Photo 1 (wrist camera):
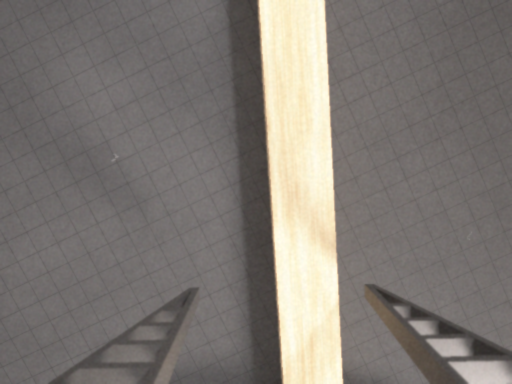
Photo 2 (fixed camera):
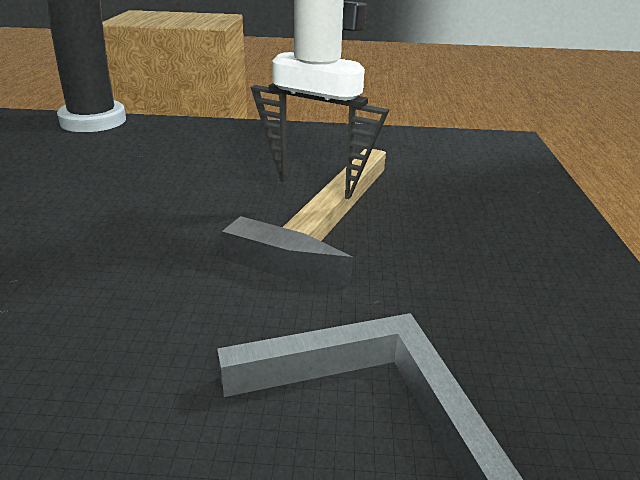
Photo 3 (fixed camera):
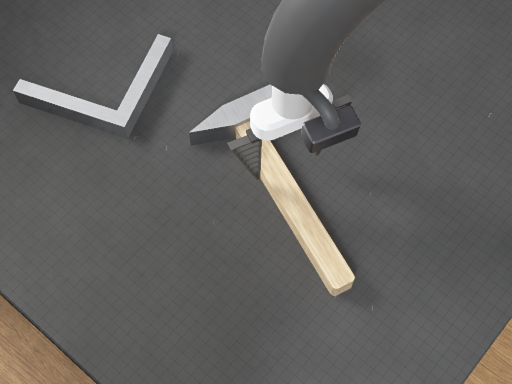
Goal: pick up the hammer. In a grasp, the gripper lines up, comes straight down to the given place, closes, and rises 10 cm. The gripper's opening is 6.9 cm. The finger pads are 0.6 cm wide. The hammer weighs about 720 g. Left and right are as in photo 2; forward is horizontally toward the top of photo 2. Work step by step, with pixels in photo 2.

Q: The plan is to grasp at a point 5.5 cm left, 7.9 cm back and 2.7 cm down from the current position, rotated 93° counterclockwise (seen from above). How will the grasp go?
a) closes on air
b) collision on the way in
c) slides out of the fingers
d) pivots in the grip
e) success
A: Open fingertips: [231, 274] and [271, 236]
Their height above the table: 0.6 cm
Way in: clear.
The fingers overlap it by 2.4 cm from their tips.
Width at the pads: 2.9 cm
Once gripped, the pads press on it head-on.
Weight: about 720 g
Center of mass: [286, 243], 2.9 cm horizontally from the middle of where it's gripped
The pads can hold that.
Answer: e
